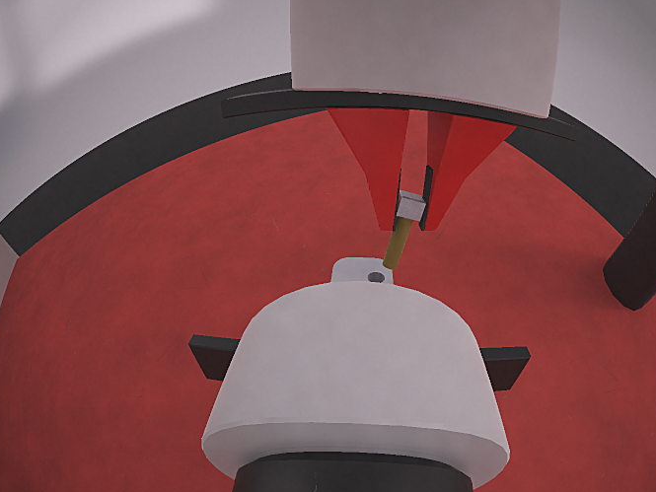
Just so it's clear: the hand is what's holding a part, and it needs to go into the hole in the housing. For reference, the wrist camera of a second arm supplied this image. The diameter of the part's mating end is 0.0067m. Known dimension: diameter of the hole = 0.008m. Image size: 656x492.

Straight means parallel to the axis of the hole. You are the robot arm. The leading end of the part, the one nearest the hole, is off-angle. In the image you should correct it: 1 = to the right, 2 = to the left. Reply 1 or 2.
1
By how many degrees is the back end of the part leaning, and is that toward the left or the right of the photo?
11°, toward the right.
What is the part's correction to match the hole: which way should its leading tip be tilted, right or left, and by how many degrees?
Right, 11 degrees
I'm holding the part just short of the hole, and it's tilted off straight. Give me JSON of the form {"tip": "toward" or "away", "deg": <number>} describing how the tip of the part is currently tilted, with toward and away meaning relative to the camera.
{"tip": "toward", "deg": 8}
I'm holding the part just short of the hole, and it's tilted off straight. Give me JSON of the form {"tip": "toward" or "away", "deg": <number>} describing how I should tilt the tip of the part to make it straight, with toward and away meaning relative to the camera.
{"tip": "away", "deg": 8}
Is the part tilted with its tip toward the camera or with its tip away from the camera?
It's tilted 8° with its tip toward the camera.
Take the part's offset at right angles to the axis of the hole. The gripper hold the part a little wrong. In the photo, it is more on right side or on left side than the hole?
Right side
